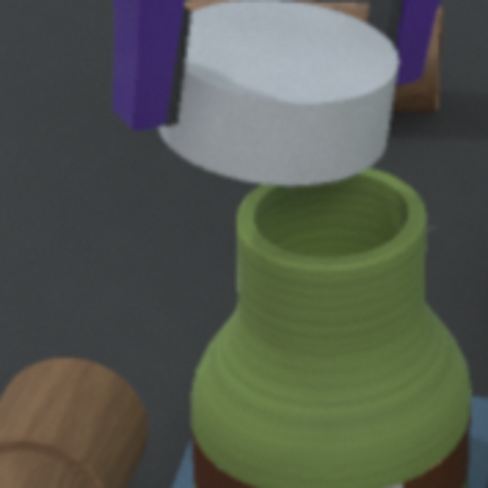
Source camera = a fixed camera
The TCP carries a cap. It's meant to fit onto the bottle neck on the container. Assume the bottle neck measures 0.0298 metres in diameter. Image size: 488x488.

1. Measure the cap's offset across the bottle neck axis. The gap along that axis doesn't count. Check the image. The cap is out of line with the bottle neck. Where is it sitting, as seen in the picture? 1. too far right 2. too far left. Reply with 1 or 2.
2
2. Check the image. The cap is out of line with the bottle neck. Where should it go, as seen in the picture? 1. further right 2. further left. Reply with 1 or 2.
1
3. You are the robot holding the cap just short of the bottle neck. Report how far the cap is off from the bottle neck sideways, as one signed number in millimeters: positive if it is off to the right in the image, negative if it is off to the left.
-9 mm
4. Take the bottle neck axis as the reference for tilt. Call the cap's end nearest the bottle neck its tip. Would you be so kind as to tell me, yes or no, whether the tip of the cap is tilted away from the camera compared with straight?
No
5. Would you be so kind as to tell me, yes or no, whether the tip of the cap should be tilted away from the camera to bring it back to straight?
Yes
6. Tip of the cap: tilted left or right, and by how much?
Left by 7°
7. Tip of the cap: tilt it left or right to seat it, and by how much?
Right by 7°
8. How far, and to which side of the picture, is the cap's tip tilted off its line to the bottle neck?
7° to the left
